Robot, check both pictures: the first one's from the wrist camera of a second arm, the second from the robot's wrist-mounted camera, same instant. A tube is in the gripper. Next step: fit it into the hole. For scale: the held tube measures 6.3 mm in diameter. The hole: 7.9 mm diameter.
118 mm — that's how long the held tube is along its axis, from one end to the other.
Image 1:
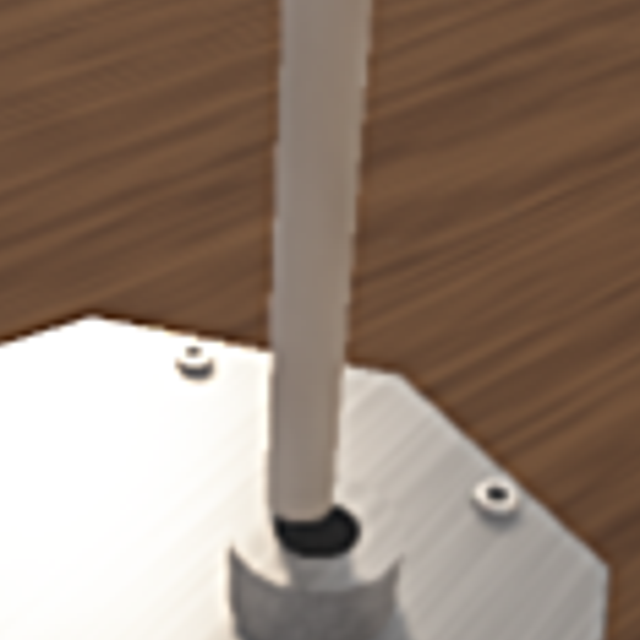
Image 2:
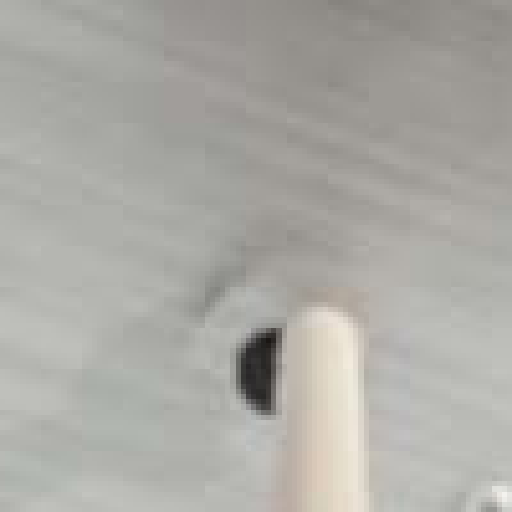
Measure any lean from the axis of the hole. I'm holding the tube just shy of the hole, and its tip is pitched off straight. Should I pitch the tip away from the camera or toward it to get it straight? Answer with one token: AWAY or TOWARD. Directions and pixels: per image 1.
AWAY

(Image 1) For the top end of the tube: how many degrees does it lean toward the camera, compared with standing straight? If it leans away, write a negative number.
-2°

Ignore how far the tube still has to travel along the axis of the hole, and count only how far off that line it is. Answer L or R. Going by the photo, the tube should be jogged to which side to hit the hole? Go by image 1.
R

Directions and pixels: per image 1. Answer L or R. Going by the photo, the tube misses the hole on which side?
L

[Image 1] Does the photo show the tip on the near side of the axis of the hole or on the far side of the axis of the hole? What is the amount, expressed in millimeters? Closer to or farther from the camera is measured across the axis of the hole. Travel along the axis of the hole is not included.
Far side, 3.6 mm

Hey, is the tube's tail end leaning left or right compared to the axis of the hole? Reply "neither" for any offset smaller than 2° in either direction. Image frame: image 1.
neither
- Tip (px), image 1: [299, 498]
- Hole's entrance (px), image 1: [316, 529]
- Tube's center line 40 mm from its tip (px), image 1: [322, 78]
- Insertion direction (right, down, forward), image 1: [-0.07, 0.70, 0.71]
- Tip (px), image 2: [318, 345]
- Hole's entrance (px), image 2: [281, 373]
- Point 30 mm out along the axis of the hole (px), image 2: [255, 500]
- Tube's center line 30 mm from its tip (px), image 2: [317, 458]
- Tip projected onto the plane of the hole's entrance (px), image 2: [319, 344]
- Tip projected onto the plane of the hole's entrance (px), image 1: [299, 501]
